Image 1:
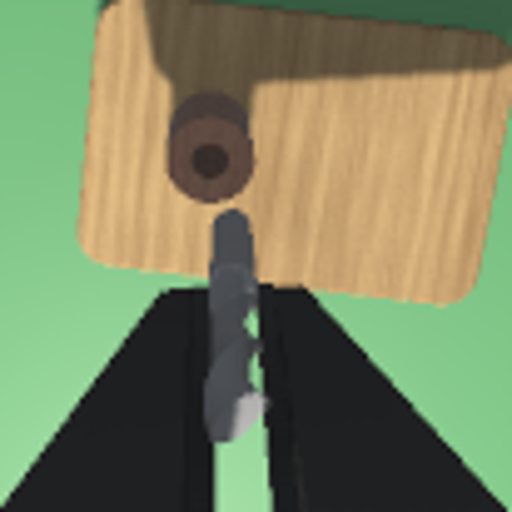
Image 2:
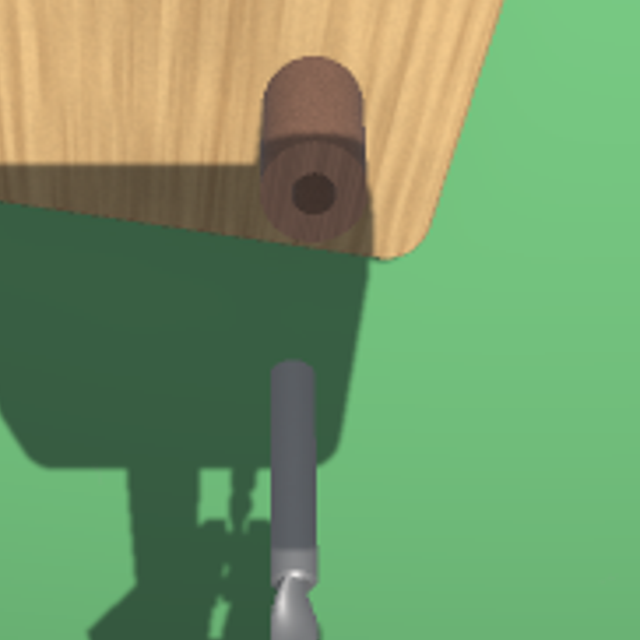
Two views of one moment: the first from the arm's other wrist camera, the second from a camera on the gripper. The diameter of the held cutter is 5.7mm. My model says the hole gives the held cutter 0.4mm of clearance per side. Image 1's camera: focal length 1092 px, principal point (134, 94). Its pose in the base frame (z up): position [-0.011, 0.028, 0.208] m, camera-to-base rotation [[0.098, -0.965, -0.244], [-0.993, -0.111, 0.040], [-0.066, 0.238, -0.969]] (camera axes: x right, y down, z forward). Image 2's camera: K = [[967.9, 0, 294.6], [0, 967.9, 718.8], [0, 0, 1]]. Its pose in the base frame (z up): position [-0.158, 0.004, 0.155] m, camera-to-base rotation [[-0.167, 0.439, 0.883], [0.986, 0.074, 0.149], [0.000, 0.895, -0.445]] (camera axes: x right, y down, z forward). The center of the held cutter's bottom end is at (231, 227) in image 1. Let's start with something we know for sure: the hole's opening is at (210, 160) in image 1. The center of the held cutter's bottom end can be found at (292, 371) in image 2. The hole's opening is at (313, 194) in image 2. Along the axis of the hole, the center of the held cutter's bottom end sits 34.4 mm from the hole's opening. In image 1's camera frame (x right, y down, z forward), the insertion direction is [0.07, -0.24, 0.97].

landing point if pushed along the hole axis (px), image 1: (227, 157)
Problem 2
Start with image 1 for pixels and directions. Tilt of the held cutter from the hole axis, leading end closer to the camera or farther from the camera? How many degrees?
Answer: farther, 7.6°
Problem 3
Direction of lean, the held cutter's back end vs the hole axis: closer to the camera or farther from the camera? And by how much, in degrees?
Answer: closer, 7.6°
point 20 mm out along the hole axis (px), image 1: (210, 198)
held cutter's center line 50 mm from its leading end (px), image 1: (235, 343)
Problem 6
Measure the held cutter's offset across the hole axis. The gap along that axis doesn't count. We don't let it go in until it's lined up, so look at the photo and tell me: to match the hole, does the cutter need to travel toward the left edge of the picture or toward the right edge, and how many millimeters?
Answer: Toward the left edge, 3 mm
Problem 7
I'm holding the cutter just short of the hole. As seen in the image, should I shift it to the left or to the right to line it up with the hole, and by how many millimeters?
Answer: To the left, 3 mm
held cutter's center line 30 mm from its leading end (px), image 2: (293, 580)
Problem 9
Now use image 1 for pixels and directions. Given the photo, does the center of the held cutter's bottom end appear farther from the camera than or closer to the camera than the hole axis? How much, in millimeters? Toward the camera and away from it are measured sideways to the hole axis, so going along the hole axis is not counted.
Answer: closer, 1 mm
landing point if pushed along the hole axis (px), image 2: (292, 197)
